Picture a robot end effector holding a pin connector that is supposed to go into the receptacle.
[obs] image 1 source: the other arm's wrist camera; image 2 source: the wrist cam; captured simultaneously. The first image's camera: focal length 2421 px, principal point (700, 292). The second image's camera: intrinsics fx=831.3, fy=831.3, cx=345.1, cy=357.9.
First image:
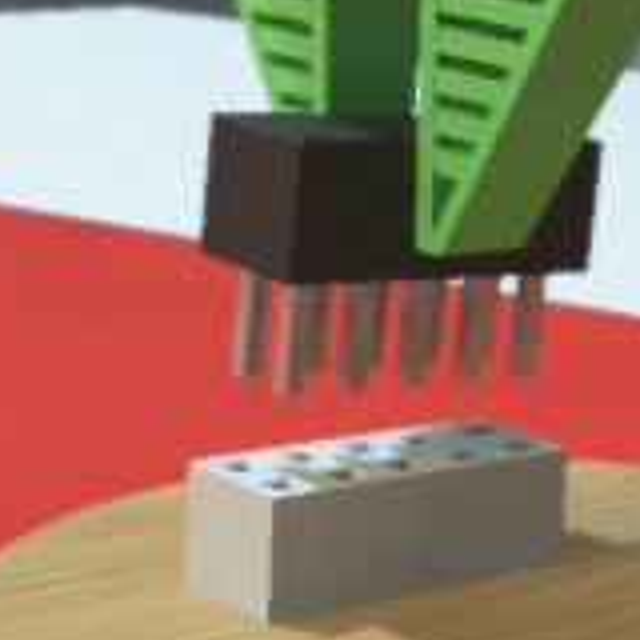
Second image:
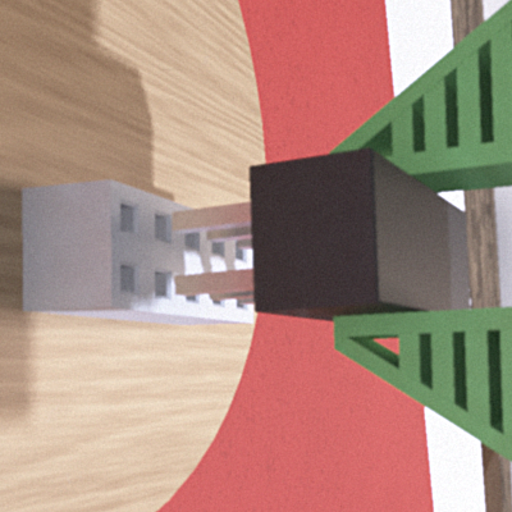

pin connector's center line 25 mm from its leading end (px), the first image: (410, 155)
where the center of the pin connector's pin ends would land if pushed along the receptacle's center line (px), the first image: (384, 450)
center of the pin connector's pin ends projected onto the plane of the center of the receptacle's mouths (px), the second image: (188, 271)
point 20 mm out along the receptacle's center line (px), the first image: (391, 279)
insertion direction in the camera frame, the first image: [-0.07, 0.98, 0.19]
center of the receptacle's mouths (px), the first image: (384, 454)
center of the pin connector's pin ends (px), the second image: (241, 268)
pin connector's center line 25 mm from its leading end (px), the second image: (406, 251)
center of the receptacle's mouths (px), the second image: (192, 262)
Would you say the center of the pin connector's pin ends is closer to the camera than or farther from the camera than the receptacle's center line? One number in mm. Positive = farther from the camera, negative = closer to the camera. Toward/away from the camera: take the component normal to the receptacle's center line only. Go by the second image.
-1.3
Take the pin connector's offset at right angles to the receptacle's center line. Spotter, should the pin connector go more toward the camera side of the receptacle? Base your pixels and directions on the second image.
No
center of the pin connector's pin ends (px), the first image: (387, 375)
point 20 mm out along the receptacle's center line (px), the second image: (317, 254)
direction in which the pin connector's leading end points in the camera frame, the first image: [-0.12, 0.98, 0.18]
